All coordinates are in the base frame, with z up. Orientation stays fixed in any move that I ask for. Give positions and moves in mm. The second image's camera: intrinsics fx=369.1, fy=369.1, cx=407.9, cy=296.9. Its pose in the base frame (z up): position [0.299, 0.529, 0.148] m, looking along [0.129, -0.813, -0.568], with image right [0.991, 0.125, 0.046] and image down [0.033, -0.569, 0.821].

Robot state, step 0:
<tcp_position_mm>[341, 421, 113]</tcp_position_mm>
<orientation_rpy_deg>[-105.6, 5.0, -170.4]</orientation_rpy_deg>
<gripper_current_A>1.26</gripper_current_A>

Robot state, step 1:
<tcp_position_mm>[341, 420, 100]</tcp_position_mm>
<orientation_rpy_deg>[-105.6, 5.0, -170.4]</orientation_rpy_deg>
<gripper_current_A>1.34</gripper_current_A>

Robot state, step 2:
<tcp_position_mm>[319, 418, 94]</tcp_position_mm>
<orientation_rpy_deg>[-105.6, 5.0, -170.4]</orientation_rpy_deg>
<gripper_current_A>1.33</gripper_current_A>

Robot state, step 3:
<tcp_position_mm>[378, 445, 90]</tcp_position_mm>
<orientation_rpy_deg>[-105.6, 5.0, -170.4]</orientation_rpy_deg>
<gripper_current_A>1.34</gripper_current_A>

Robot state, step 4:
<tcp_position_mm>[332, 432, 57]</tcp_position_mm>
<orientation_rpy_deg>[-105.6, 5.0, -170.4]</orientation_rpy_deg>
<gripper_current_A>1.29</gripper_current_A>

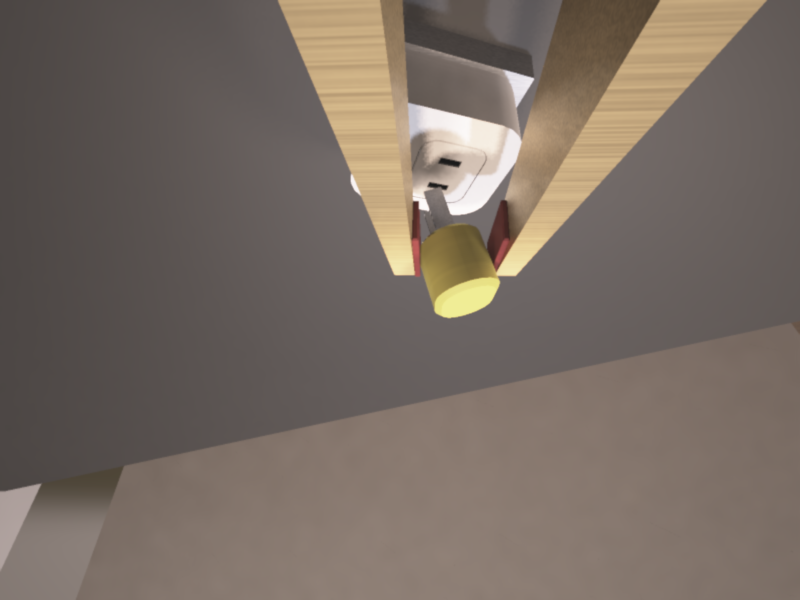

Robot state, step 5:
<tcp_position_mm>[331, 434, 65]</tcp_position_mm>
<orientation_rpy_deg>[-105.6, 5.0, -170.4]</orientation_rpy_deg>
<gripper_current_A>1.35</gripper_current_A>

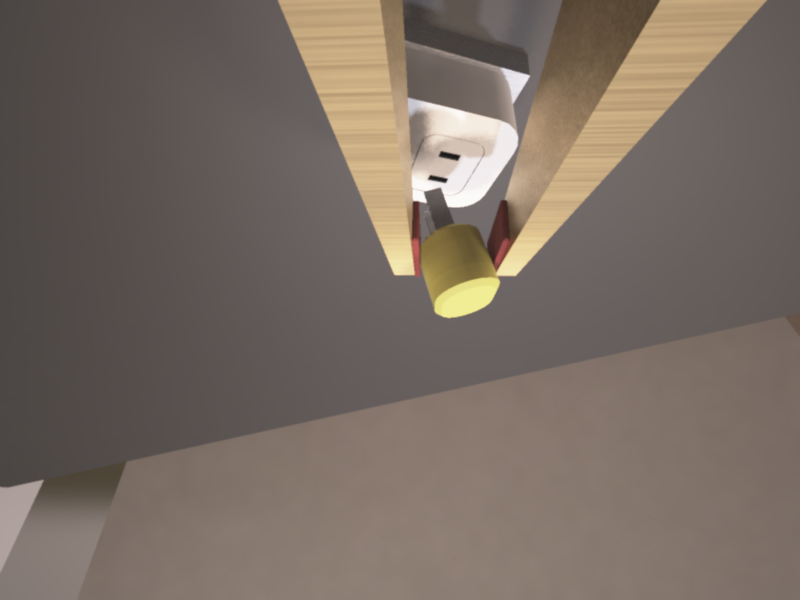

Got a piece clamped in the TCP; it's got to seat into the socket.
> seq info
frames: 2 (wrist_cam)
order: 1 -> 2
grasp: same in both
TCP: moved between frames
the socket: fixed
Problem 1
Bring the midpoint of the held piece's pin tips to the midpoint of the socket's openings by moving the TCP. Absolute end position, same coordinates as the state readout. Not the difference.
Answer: [336, 438, 51]
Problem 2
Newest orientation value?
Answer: [-105.6, 5.0, -170.4]
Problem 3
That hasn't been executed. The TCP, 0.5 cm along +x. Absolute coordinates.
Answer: [336, 434, 65]
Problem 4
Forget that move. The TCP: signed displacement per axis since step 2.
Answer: [12, 16, -29]
